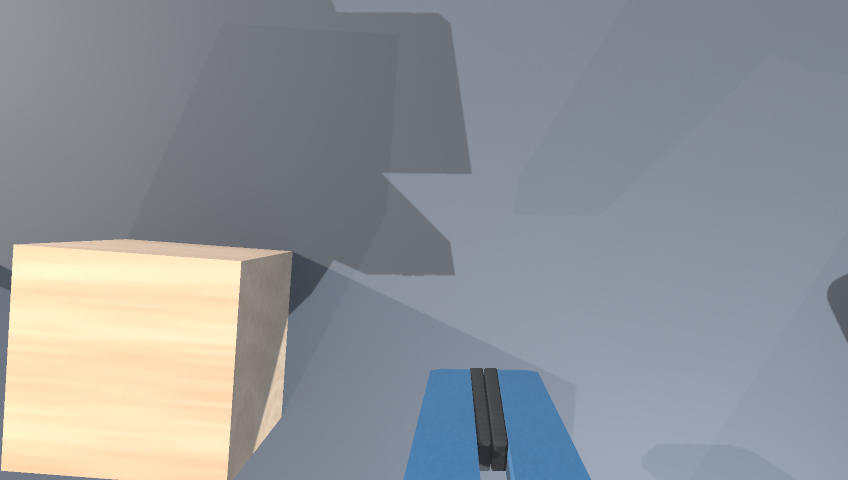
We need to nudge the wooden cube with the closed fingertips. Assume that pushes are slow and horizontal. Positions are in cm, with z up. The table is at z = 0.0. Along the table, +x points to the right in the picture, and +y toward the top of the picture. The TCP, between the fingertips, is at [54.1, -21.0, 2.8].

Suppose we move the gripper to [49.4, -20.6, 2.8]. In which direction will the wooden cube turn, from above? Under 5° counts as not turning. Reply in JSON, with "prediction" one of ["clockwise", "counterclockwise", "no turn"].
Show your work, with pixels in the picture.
The push goes from [482, 379] to [229, 357].
In the picture, it goes mostly left.
The center of mass is at [168, 344]. Projected to the push's height, it's at [148, 353].
The push's line passes through the center of mass.
Pushing left, through the center of mass, slides it with almost no turn.
Answer: {"prediction": "no turn"}

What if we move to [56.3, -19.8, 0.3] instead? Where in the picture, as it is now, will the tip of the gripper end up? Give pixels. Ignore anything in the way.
[568, 300]

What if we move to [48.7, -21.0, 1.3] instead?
[218, 361]

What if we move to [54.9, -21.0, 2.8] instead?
[522, 380]

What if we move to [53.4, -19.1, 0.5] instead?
[442, 267]

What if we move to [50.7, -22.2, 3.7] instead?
[290, 461]

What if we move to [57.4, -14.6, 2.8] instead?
[660, 31]
